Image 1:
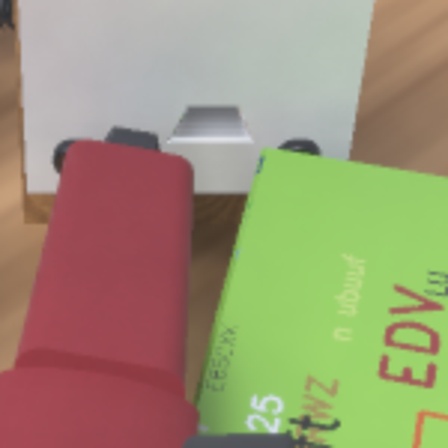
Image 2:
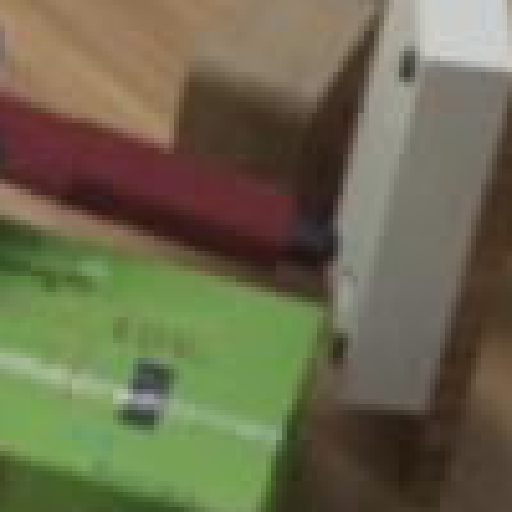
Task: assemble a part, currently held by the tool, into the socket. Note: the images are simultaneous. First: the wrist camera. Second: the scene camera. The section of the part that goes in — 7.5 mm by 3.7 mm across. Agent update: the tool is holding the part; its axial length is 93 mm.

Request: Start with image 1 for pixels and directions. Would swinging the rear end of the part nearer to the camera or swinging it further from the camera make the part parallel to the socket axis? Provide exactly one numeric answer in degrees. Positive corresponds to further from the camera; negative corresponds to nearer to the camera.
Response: +11.4

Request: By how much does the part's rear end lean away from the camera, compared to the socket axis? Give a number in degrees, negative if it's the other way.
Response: -11.4

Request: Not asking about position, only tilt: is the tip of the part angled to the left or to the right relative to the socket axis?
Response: right

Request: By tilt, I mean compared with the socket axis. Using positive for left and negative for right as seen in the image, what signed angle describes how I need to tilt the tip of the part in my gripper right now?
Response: 4.4°

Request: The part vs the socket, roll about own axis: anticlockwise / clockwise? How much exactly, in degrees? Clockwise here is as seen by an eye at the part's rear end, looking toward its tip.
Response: clockwise, 8.0°

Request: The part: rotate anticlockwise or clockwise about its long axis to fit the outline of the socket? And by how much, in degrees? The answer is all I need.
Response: anticlockwise, 8.0°

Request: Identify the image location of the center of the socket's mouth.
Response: [212, 124]

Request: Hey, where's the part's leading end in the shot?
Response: [132, 144]

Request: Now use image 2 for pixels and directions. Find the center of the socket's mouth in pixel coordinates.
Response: [346, 286]

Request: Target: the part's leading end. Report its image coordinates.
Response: [324, 248]

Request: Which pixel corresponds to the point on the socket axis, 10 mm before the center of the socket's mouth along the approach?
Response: [280, 278]

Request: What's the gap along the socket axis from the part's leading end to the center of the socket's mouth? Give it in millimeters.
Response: 3.0 mm

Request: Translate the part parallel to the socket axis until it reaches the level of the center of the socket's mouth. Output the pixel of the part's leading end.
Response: [343, 251]

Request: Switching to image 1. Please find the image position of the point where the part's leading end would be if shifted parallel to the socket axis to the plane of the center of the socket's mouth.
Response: [131, 125]

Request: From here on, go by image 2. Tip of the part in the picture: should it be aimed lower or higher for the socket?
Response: higher

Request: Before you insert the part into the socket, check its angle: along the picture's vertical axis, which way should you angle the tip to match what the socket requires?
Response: Up

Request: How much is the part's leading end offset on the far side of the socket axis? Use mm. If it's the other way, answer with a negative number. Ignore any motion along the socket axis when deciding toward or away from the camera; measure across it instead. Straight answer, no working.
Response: +6.6

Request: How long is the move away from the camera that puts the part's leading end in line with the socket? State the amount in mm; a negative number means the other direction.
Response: -6.6

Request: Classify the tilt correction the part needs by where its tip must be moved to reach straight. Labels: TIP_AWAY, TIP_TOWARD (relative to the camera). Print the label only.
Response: TIP_TOWARD

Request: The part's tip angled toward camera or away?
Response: away
